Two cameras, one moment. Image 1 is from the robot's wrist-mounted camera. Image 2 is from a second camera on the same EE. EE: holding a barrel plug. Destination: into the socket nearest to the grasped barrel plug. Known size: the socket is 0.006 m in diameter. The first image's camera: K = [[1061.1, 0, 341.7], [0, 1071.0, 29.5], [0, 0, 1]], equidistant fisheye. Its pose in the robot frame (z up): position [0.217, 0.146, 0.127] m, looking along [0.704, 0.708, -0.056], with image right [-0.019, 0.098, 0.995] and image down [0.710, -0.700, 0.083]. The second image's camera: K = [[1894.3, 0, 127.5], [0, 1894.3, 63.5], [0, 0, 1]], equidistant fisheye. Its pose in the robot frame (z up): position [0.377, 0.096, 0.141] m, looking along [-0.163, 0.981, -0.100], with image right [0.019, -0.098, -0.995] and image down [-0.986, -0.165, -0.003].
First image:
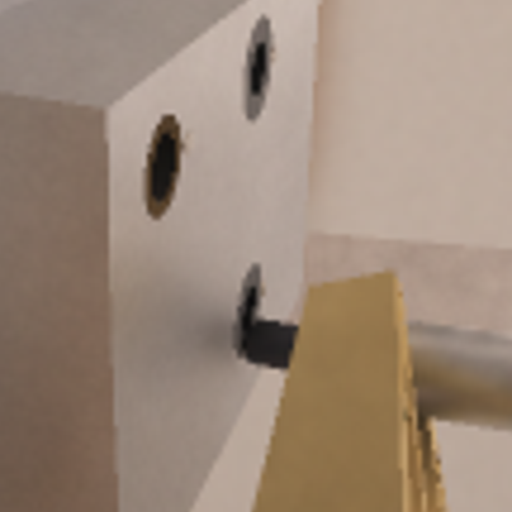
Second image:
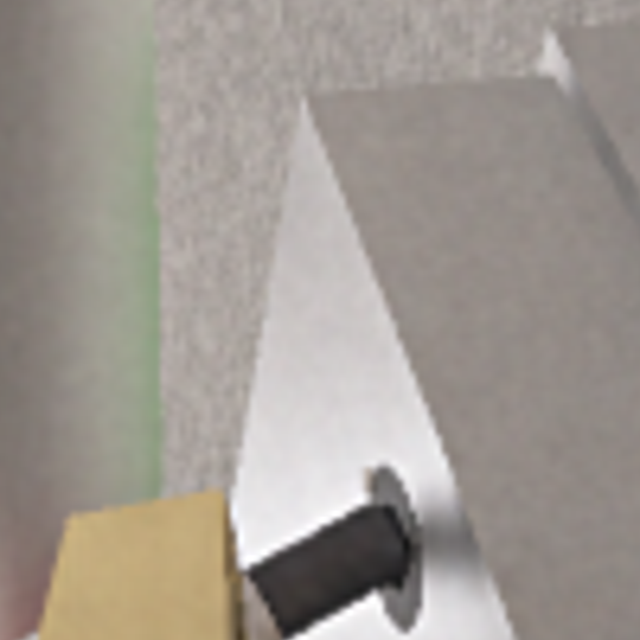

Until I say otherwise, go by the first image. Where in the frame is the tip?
(251, 340)
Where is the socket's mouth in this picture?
(248, 310)
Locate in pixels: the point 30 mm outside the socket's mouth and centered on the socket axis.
(503, 348)
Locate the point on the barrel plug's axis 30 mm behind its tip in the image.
(490, 379)
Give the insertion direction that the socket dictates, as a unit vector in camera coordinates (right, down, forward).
[-0.98, -0.11, 0.17]
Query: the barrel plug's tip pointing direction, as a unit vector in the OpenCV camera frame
[-0.87, 0.00, 0.49]
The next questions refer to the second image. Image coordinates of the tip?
(396, 533)
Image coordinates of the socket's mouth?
(393, 547)
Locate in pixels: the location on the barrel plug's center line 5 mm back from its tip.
(330, 569)
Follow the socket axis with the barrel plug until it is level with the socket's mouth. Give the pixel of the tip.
(407, 531)
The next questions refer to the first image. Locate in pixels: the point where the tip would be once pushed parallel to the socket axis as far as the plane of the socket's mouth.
(245, 339)
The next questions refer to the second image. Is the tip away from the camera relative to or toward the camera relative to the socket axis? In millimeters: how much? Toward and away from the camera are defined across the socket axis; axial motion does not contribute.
toward, 3.4 mm
